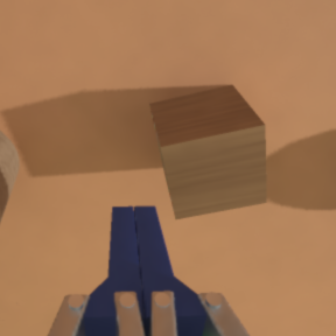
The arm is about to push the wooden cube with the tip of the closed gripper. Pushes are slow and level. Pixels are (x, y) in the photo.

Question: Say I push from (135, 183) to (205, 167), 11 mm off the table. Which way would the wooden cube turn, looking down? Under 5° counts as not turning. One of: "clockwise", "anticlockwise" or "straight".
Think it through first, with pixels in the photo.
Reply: In the photo, it goes mostly right.
The center of mass is at (204, 150). Projected to the push's height, it's at (199, 138).
The push's line passes below the center of mass.
Pushing right, below the center of mass, turns it counterclockwise.
Answer: anticlockwise
